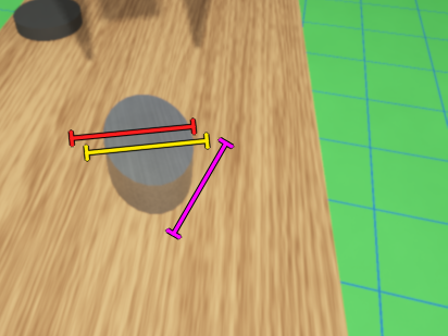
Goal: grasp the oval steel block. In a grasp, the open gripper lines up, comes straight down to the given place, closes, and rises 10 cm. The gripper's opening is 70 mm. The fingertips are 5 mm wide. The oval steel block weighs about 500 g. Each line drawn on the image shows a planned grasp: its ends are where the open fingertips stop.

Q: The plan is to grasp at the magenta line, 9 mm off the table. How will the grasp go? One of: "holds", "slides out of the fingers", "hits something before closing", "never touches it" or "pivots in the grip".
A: never touches it
